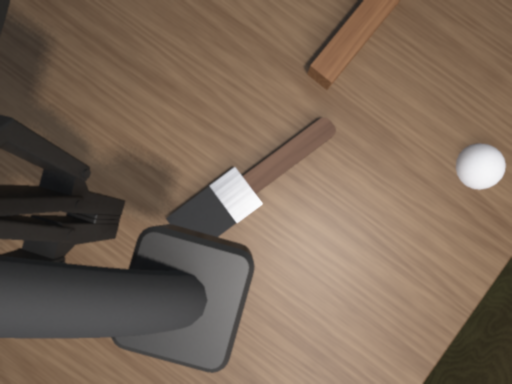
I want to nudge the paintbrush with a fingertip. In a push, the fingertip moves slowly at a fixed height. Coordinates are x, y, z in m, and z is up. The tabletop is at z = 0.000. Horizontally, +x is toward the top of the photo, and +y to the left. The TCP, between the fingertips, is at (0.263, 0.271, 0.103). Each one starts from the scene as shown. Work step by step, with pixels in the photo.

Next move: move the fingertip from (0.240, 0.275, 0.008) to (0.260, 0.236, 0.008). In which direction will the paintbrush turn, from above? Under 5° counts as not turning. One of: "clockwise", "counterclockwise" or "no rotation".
Center of mass: (245, 188)
Path: (144, 241) to (190, 216)
The line of the push goes through the center of mass.
That leaves almost no lever to turn it.
Answer: no rotation

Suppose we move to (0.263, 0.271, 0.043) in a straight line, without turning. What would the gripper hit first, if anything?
Path of the gripper's tip: (107, 215) to (136, 213)
Height above the table: 0.103 m to 0.043 m
Nothing is in the way.
Answer: Nothing

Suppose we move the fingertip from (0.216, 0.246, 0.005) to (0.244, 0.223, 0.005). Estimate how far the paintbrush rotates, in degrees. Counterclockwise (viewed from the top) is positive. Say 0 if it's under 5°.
Center of mass: (245, 188)
Path: (180, 269) to (207, 235)
The line of the push goes through the center of mass.
That leaves almost no lever to turn it.
Answer: 0
